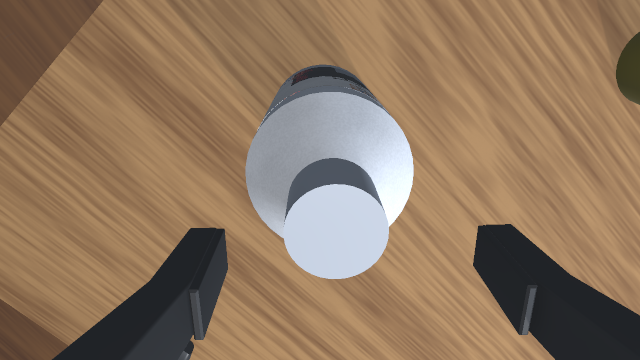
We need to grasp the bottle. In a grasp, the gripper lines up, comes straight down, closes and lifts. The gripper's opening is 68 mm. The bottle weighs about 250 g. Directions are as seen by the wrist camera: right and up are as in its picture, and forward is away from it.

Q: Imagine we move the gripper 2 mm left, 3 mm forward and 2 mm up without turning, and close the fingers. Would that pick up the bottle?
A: Yes.

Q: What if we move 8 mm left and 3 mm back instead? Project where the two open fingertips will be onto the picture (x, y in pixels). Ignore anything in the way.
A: (195, 250) and (450, 247)

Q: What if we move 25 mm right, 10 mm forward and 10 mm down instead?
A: (318, 275) and (547, 272)
